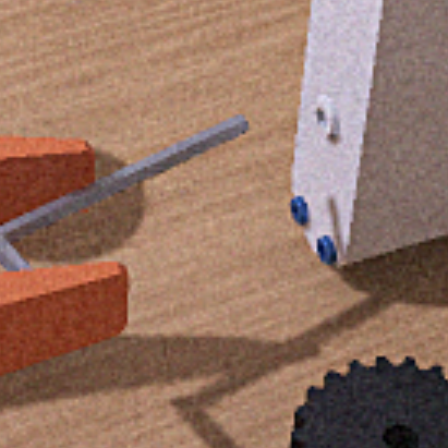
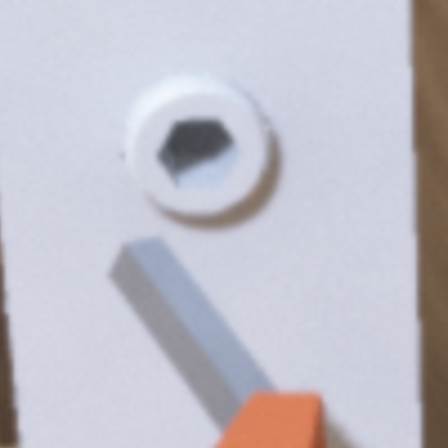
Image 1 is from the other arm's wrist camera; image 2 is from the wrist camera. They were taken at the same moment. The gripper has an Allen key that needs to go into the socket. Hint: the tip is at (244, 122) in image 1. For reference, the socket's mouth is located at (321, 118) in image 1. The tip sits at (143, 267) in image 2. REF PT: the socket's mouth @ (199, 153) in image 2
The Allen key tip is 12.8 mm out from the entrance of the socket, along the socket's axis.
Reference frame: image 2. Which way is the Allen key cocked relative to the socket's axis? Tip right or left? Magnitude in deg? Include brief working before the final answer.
Tip at (143, 267)
10 mm back along its center line: (207, 353)
If it were straight, that would be at (159, 359)
The difference has a component of 48.3 px right
At about 21.89 px/mm, that's 48.3 / 21.89 = 2.2 mm
Its rear end leans asin(2.2 / 10) = 13° that way, so its tip points left
So: 13 degrees left

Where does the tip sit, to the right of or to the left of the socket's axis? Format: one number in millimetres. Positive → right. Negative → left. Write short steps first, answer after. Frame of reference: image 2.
Tip at (143, 267), socket at (199, 153)
Gap along the axis ≈ 12.8 mm
Pushed straight in, it lands at (124, 161)
Its miss has a component of 74.2 px left
Scale that way ≈ 19.62 px/mm
Offset = 74.2 / 19.62 = 3.8 mm
So: -3.8

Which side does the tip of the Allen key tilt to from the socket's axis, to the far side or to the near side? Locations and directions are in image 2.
Near side

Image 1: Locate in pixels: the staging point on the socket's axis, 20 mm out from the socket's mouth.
(214, 146)

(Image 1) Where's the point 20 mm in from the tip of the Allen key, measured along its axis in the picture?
(148, 168)

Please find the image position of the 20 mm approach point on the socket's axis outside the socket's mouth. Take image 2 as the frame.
(235, 323)

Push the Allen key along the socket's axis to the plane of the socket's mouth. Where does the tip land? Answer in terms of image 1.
(311, 105)

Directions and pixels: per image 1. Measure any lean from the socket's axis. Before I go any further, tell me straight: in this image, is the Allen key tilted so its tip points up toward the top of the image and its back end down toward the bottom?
Yes
